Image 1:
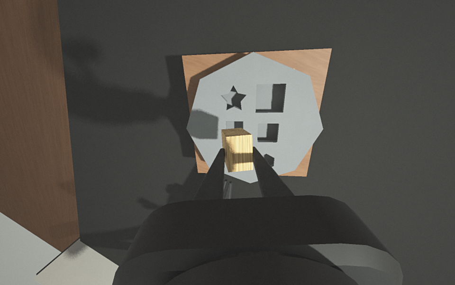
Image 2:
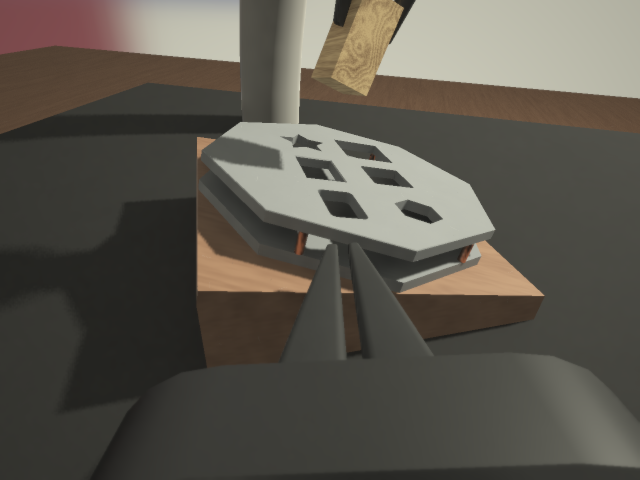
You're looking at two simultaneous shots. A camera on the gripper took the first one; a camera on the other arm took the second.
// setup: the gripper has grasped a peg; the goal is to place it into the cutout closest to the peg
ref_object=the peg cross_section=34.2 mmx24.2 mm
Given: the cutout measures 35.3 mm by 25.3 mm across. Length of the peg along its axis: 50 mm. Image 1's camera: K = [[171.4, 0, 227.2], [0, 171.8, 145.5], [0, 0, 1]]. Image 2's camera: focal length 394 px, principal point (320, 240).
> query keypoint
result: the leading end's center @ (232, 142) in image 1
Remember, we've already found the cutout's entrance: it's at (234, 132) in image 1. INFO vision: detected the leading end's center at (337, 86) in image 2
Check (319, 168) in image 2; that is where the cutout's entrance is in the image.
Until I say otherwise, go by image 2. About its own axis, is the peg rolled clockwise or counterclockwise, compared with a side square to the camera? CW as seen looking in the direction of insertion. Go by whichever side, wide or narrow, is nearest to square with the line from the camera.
Counterclockwise

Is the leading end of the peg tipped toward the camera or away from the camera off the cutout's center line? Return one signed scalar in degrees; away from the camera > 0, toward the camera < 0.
-16.5

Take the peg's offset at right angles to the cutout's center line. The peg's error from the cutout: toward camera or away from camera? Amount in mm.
Away from camera, 7.3 mm.

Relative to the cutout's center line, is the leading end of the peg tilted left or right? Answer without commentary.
Left

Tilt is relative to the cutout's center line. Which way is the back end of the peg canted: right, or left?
It's canted right.
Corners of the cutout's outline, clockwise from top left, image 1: (225, 121), (242, 121), (242, 143), (226, 143)
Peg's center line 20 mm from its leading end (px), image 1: (234, 146)
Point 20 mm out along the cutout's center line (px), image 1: (233, 138)
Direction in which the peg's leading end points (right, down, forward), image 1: [-0.12, -0.23, 0.97]
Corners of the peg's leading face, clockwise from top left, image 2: (311, 77), (330, 77), (366, 96), (343, 93)
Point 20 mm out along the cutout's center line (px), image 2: (327, 138)
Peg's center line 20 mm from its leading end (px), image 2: (351, 53)
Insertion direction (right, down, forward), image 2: [-0.23, 0.84, 0.50]
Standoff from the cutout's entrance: 49.9 mm
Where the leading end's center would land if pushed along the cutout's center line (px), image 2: (318, 164)
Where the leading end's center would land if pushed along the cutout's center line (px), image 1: (235, 128)
